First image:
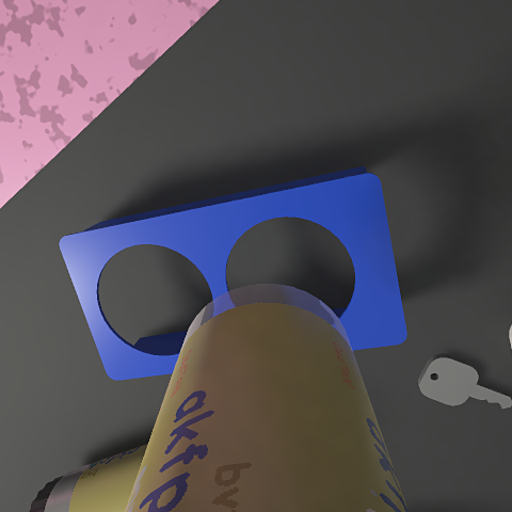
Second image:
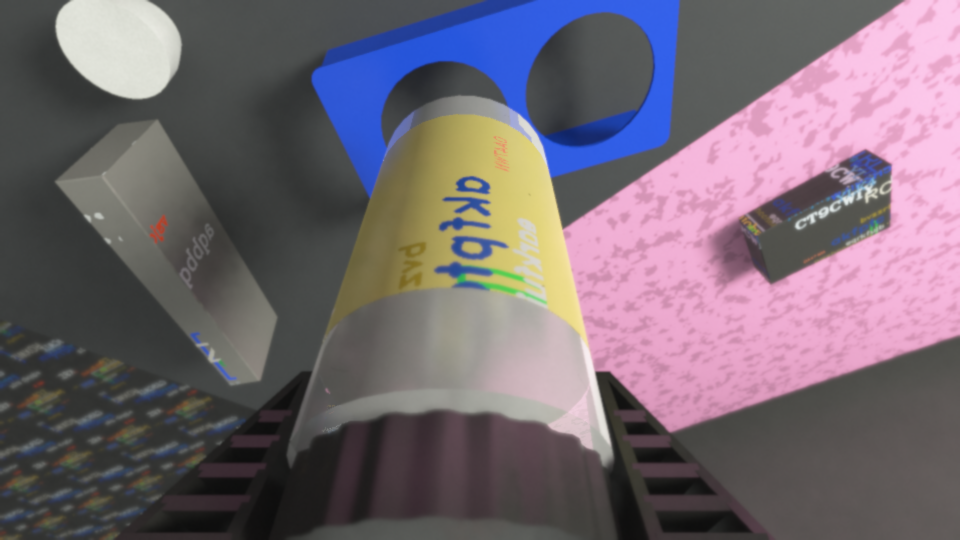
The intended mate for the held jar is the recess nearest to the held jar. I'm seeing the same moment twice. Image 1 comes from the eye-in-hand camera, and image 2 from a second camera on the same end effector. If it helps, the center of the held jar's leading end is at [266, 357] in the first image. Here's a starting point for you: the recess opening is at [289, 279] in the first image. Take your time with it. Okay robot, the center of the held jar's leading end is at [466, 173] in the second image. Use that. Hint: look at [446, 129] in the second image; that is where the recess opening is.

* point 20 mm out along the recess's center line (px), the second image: [451, 152]
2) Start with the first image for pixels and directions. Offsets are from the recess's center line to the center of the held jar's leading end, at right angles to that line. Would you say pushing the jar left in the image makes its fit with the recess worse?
Yes
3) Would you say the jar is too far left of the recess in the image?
Yes
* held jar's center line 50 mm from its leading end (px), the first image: [266, 499]
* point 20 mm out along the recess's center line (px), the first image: [284, 301]
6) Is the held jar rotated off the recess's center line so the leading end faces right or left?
left
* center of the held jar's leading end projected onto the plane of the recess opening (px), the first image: [282, 293]
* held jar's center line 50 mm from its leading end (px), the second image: [461, 279]
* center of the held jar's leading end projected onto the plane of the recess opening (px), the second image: [452, 114]
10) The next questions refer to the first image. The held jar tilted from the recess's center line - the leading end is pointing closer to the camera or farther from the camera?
farther
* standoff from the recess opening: 47.0 mm
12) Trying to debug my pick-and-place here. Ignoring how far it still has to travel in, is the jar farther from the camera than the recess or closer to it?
Farther
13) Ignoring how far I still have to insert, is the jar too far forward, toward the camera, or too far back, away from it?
It's too far back.
